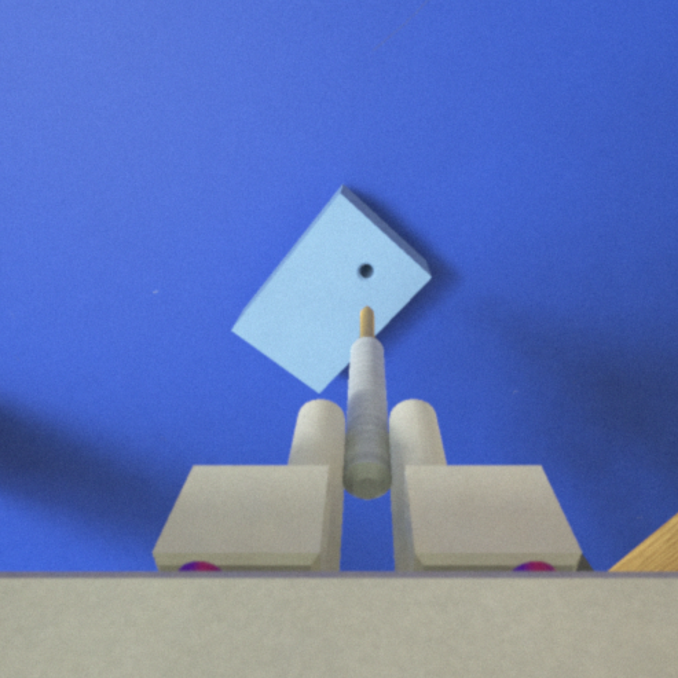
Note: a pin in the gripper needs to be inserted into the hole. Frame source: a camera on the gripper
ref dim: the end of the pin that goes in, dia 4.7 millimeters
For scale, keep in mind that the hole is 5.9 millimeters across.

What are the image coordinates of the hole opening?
(366, 272)

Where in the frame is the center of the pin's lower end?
(367, 306)

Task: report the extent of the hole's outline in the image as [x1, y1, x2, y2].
[359, 264, 374, 279]

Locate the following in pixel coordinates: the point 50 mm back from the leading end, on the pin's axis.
(367, 378)

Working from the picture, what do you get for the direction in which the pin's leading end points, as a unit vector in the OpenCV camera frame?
[0.00, -0.52, 0.85]

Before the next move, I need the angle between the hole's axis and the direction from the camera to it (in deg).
17.2°

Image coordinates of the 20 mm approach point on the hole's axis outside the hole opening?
(366, 288)

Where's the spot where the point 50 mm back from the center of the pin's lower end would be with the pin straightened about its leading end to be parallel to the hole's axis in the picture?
(367, 378)

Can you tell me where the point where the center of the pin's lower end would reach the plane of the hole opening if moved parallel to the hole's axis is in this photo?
(367, 273)

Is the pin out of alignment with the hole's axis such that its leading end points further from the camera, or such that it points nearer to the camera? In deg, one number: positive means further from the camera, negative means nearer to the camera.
0.0

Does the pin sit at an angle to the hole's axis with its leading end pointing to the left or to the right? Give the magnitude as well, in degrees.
0.0°
